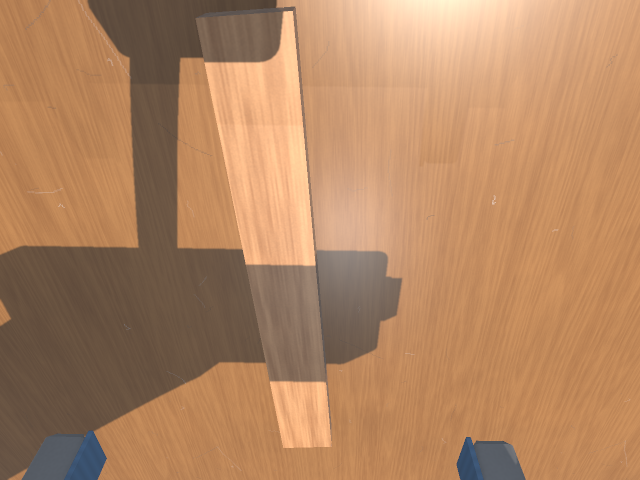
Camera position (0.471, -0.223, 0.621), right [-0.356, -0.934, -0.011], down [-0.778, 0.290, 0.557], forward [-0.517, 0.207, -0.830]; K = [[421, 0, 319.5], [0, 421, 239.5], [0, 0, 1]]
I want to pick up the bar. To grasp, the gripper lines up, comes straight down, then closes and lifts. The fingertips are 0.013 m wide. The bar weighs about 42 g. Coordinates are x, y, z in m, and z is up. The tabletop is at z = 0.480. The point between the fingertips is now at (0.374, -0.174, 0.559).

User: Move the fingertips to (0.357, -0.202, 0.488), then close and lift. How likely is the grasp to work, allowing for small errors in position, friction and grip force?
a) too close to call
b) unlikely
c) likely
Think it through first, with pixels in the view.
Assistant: Open fingertips: (259, 289) and (489, 292)
Their height above the table: 0.008 m
Way in: a finger hits the bar at (257, 307).
Answer: b

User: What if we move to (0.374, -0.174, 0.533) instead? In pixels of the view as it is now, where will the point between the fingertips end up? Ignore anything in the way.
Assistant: (287, 368)

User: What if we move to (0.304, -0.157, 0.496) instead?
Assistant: (317, 405)

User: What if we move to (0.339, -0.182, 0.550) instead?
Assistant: (350, 473)

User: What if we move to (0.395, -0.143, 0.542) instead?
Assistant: (156, 373)

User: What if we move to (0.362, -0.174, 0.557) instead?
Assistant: (298, 460)

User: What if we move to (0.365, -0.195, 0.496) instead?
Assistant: (354, 293)
